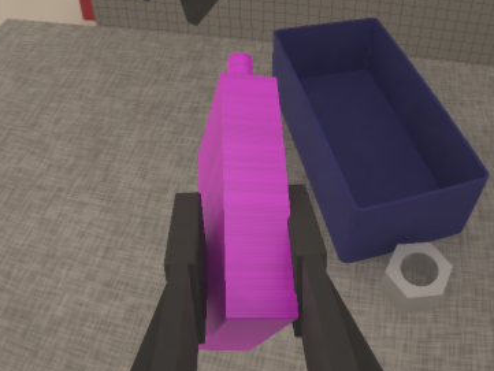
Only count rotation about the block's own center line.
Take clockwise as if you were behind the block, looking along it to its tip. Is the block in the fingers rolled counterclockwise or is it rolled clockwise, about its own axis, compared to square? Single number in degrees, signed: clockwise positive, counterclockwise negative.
13.3

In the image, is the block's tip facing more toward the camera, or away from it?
Away

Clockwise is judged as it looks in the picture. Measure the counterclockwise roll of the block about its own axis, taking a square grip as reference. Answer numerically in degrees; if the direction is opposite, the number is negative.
-13.3

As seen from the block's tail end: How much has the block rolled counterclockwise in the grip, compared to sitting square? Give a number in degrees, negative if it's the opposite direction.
-13.3
